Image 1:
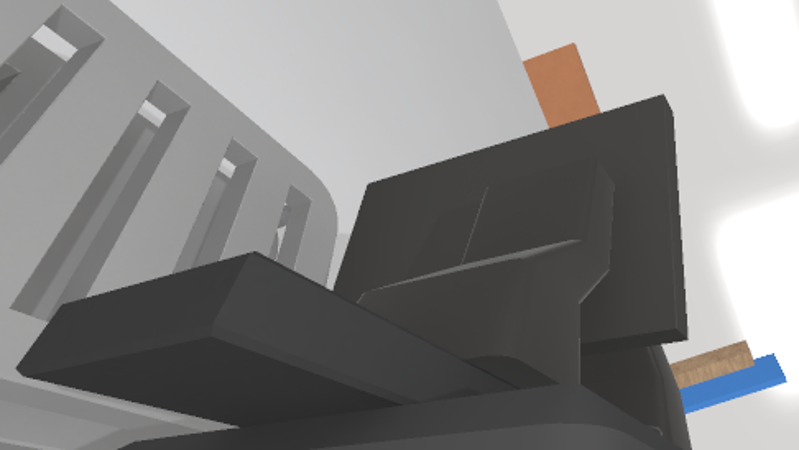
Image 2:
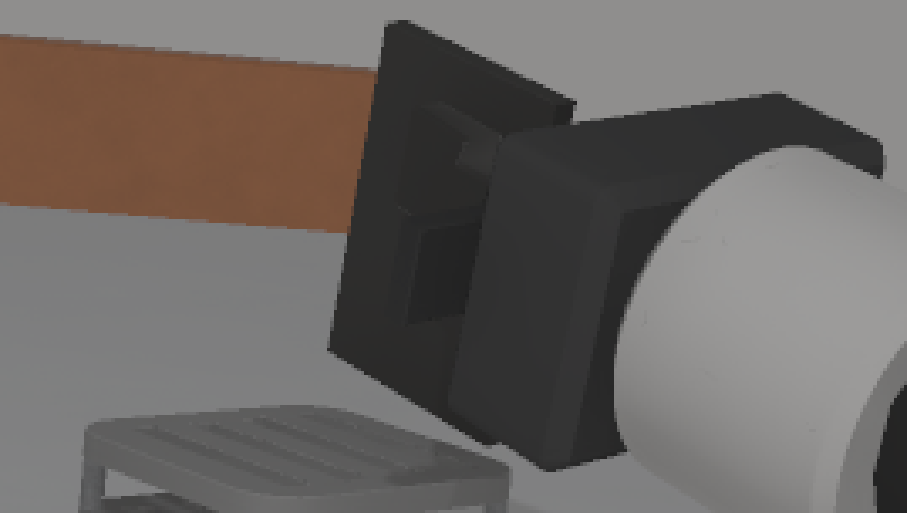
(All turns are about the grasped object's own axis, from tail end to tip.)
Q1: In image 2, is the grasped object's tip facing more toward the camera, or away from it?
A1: away
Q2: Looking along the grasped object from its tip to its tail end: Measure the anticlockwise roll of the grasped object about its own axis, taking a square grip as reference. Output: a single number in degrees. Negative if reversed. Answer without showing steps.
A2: -4
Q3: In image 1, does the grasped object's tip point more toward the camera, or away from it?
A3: away
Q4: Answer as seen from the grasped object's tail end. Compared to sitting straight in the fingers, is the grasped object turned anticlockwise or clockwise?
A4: anticlockwise
